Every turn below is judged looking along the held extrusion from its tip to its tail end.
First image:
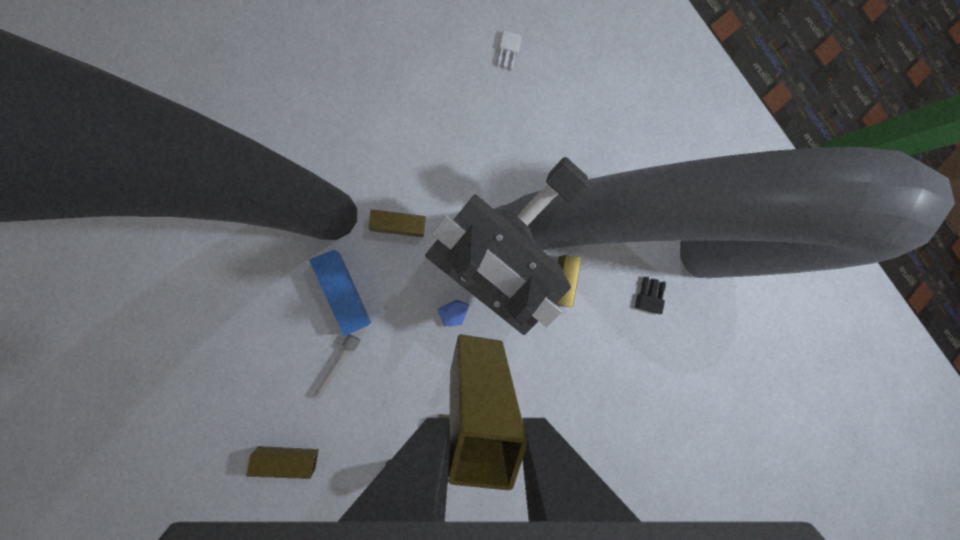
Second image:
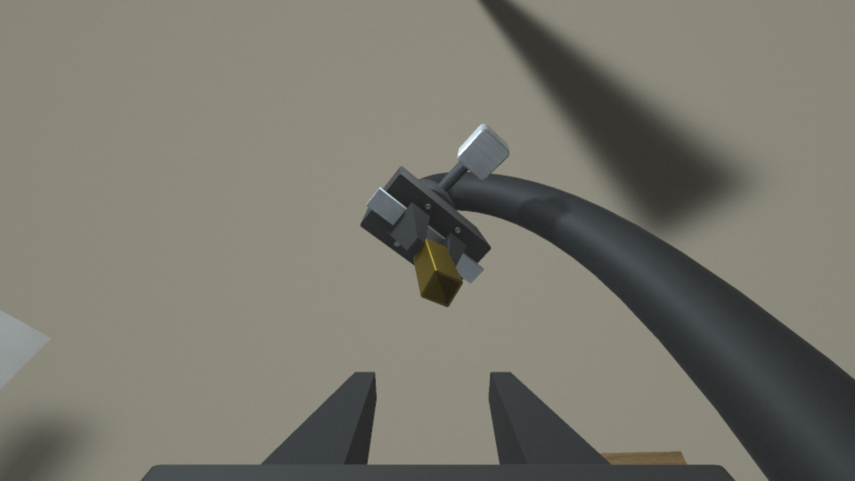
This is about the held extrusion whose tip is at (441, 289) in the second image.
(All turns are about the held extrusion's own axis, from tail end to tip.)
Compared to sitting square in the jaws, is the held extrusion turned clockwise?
No
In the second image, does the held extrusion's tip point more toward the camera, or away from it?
Toward
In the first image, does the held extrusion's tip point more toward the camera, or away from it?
Away
